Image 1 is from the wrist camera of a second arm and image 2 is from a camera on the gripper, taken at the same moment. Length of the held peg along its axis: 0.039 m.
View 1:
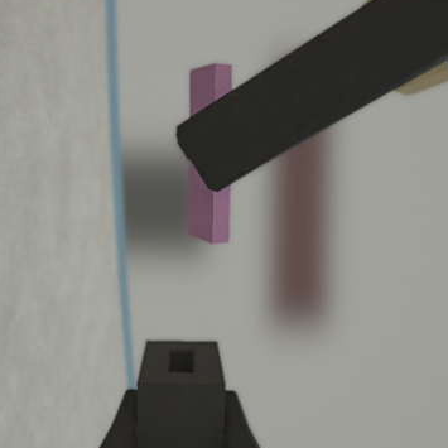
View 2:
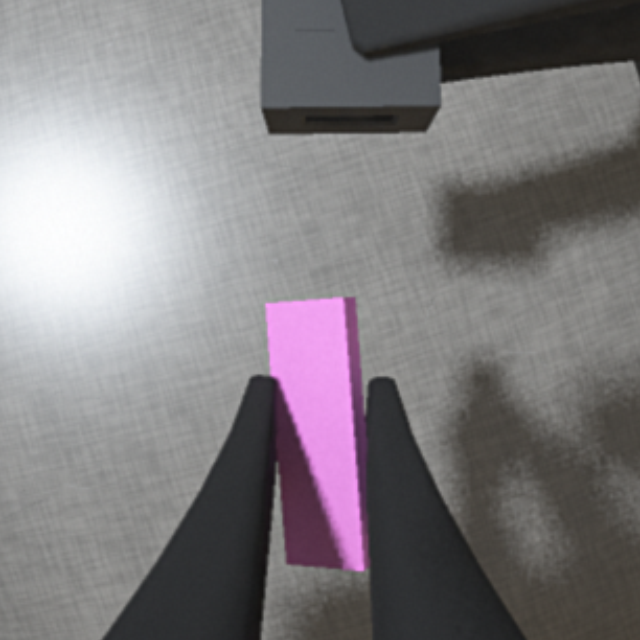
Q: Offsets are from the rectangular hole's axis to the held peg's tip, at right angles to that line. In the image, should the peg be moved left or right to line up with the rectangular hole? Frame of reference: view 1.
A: Left
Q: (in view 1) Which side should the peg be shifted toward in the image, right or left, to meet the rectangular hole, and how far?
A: Left, 5 mm
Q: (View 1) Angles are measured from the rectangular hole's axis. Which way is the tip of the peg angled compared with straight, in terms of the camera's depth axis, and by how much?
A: Away from the camera, 4°
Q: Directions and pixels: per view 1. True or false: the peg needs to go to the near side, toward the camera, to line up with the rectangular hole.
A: True
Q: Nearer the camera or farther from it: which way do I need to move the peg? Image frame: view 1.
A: Nearer the camera.
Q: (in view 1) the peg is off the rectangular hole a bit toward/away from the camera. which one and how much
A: away, 6 mm
